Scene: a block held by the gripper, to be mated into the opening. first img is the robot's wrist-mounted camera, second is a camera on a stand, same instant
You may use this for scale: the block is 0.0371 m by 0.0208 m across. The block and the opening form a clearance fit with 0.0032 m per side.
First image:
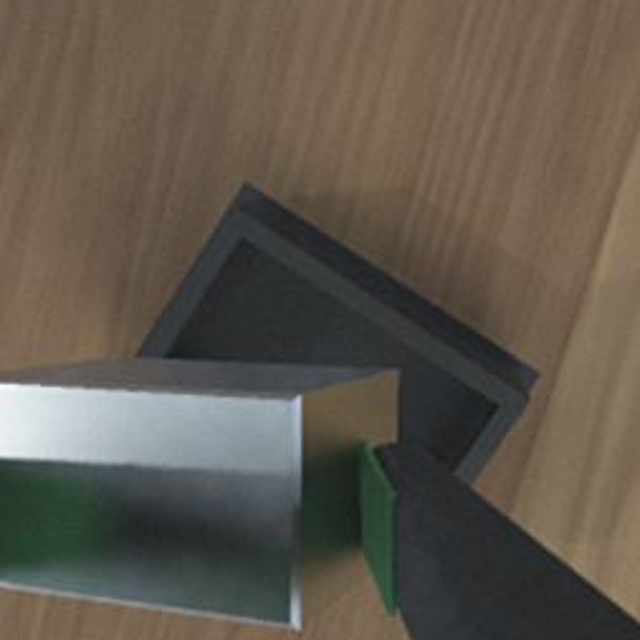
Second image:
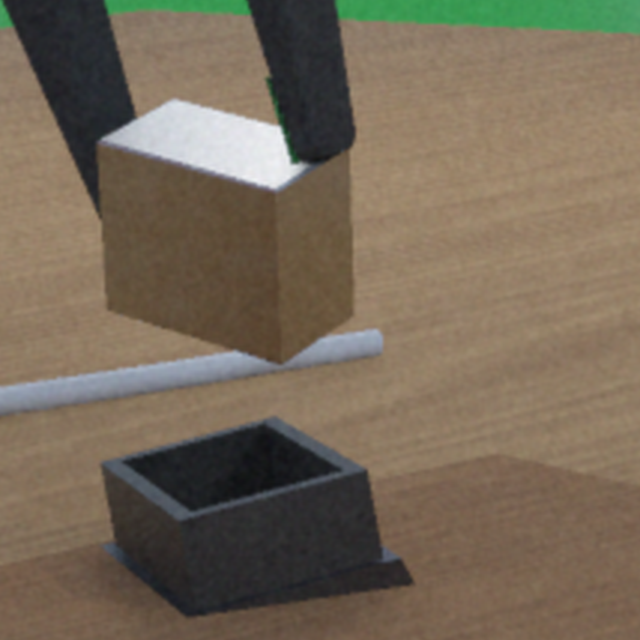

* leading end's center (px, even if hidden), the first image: (250, 449)
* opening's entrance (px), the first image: (317, 398)
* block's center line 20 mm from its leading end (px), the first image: (174, 474)
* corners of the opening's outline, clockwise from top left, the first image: (240, 235), (500, 405), (393, 560), (141, 391)
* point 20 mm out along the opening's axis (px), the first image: (304, 432)
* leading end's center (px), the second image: (230, 315)
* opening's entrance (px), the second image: (229, 465)
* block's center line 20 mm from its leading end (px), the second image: (225, 208)
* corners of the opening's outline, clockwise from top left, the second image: (120, 461), (264, 423), (344, 470), (191, 512)
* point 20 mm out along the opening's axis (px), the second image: (208, 352)
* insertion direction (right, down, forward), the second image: [0.18, 0.98, 0.08]
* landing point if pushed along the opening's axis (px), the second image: (258, 465)
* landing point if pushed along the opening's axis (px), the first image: (275, 400)
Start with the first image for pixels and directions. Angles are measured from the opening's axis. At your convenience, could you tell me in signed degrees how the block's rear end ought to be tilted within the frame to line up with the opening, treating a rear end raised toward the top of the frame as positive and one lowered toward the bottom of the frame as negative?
-6°
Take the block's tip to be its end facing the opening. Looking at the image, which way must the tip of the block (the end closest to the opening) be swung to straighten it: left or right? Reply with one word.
left
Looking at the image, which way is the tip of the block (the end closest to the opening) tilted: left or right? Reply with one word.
right
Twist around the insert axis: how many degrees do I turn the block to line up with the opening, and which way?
34°, clockwise
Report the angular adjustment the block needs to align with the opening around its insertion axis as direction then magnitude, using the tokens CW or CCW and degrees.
CW 34
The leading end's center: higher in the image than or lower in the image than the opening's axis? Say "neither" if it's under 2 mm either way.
neither
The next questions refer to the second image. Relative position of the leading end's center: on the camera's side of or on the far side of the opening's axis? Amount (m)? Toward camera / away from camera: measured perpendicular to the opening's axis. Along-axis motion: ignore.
0.0036 m to the camera's side
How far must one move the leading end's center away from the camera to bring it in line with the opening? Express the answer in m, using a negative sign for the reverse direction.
0.0036
